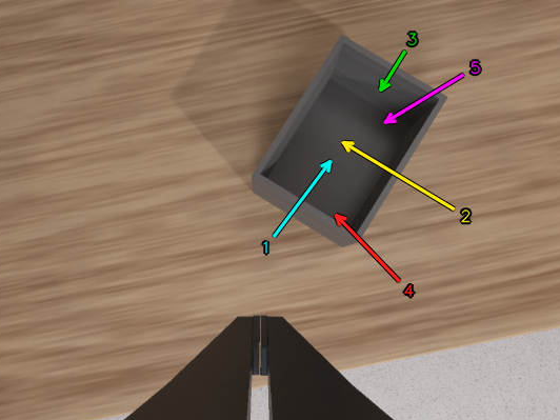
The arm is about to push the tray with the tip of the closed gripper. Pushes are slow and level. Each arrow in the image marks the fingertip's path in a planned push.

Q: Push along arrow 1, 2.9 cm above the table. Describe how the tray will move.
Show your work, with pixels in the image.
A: The push goes from (274, 235) to (330, 161).
In the image, it goes mostly up.
The center of mass is at (340, 151). Projected to the push's height, it's at (343, 146).
The push's line passes through the center of mass.
Pushing up, through the center of mass, slides it with almost no turn.
Answer: It slides along with almost no turn.
